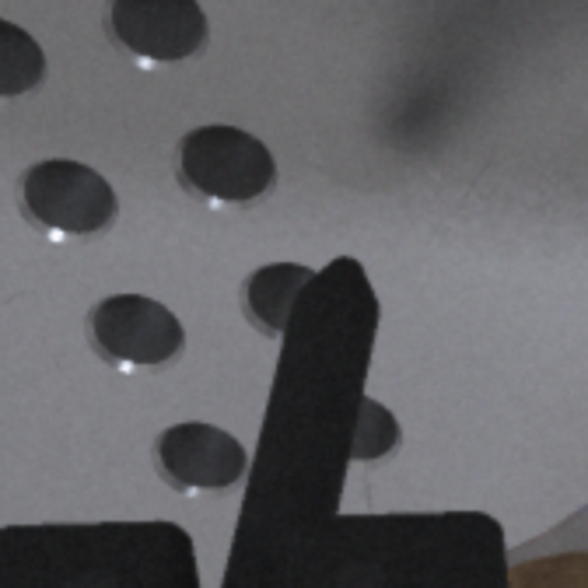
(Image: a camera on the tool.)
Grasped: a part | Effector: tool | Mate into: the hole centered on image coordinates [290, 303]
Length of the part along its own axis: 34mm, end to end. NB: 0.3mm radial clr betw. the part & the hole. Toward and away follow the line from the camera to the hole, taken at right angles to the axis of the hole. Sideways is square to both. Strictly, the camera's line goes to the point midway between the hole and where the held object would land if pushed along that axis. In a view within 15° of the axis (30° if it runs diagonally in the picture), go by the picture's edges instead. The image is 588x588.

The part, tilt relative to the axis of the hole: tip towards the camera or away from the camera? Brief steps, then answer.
If it were straight, the part would be seen about 43° from end-on
It's seen about 49° from end-on
Its rear end leans 49 - 43 = 6° away from the camera, so its tip points towards the camera
Answer: Towards
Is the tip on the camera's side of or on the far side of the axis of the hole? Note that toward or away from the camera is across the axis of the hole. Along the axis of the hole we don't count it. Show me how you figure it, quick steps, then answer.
Tip at x=345, y=267, hole at x=290, y=303
Gap along the axis ≈ 5.5 mm
Pushed straight in, it lands at x=373, y=201
Its miss has a component of 125.3 px towards the camera
Scale that way ≈ 13.85 px/mm
Offset = 125.3 / 13.85 = 9.0 mm
Answer: Camera's side
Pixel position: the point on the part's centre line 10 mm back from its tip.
x=310, y=421
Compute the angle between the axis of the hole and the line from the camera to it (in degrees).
44
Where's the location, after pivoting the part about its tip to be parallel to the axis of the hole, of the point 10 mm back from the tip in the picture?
x=289, y=401
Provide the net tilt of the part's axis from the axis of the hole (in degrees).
9
